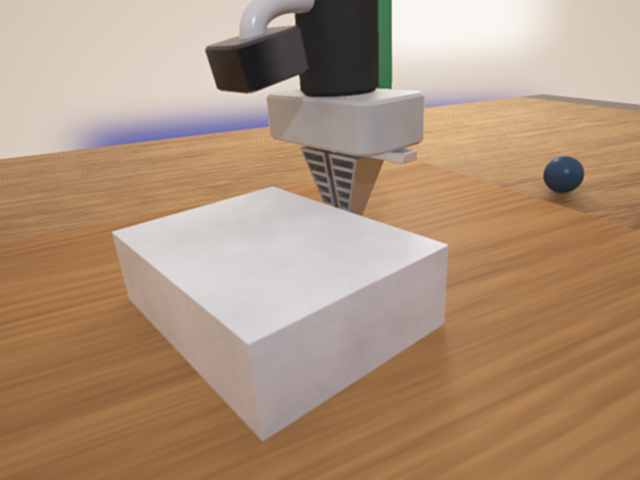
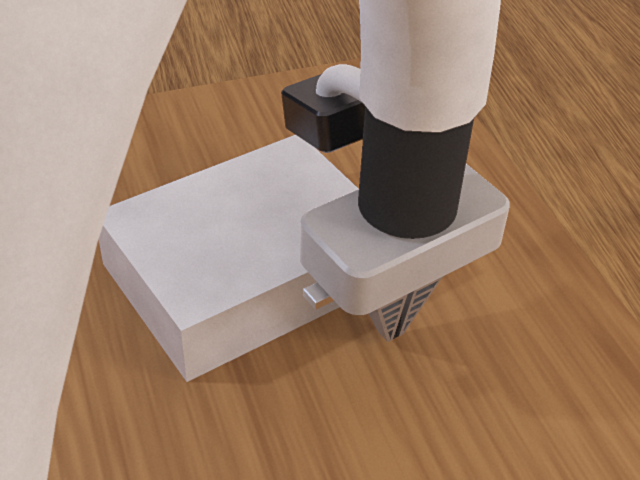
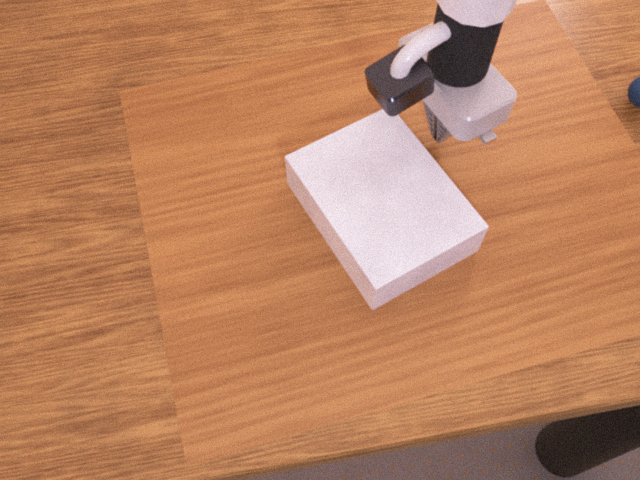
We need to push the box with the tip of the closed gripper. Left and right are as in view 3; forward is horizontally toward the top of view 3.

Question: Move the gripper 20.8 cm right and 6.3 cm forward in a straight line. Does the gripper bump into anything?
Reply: Yes
